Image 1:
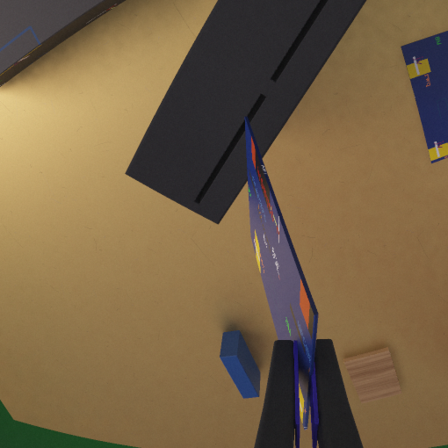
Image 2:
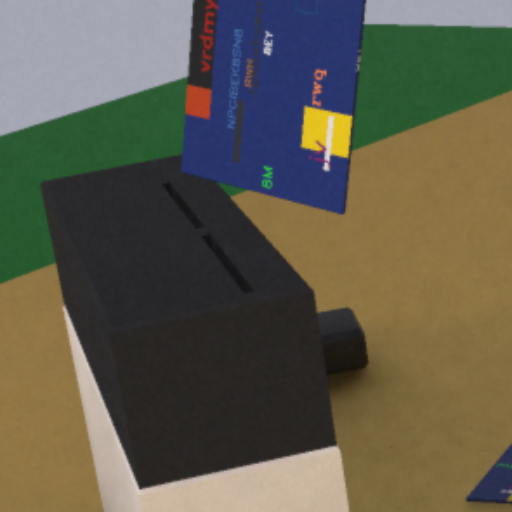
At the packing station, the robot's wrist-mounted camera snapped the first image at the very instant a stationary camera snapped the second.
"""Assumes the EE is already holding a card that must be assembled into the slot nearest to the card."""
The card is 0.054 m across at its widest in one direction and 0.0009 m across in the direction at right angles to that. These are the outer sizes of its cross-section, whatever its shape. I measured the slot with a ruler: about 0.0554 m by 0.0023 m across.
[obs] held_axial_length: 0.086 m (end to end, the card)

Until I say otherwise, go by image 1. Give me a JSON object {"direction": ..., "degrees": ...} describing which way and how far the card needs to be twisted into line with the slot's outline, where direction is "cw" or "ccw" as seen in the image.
{"direction": "cw", "degrees": 32}

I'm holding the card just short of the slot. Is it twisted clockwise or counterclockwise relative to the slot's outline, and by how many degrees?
Counterclockwise, 32 degrees.

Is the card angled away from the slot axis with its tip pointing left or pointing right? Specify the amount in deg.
left, 14°

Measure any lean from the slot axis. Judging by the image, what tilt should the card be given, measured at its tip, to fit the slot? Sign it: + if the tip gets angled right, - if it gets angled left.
14°

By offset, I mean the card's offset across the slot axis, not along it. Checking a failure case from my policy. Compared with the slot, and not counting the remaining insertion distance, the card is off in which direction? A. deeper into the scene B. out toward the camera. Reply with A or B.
A

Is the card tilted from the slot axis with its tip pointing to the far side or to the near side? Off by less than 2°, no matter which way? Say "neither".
near side

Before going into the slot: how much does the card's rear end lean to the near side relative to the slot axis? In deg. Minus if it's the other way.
-3
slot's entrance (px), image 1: (228, 152)
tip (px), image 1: (248, 181)
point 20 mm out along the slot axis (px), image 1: (222, 175)
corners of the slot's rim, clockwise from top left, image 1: (261, 94), (266, 97), (199, 203), (194, 201)
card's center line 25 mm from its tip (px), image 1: (261, 223)
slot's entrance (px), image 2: (226, 261)
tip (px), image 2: (259, 192)
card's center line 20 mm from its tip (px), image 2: (267, 107)
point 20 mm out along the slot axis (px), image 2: (212, 179)
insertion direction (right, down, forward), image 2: [0.14, 0.92, 0.36]
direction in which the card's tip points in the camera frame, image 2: [-0.09, 0.95, 0.29]
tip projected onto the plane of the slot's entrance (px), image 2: (269, 251)
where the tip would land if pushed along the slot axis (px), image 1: (251, 164)
